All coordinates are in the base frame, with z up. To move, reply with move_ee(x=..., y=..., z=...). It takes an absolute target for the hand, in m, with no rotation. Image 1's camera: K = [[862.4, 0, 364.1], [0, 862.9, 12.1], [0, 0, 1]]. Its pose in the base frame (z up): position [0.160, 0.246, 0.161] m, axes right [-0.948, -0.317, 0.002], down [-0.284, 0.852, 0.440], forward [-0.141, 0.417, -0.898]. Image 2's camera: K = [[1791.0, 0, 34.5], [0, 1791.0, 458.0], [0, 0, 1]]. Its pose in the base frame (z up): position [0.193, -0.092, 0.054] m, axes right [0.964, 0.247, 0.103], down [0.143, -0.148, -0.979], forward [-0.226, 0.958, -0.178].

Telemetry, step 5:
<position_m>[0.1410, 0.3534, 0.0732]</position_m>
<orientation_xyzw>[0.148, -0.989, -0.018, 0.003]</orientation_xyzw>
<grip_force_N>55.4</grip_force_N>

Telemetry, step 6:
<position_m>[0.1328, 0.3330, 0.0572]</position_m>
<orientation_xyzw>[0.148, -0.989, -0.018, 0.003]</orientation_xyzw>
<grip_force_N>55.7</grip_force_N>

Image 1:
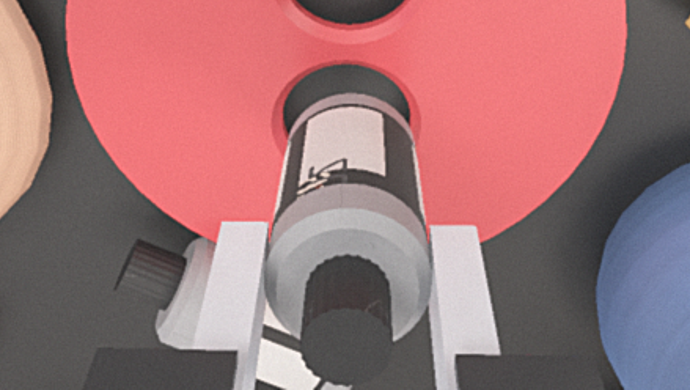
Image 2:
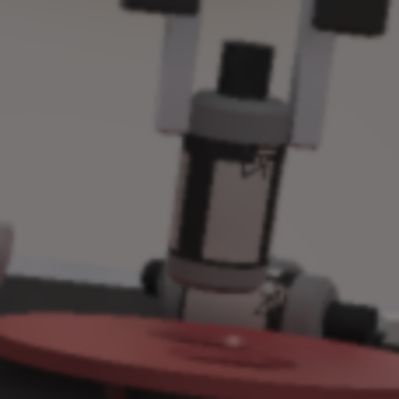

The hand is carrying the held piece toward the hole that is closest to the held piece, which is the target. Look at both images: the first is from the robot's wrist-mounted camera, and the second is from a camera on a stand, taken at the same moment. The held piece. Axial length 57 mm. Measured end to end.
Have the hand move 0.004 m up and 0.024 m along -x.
move_ee(x=0.1088, y=0.3330, z=0.0612)
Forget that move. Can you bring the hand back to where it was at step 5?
move_ee(x=0.1410, y=0.3534, z=0.0732)
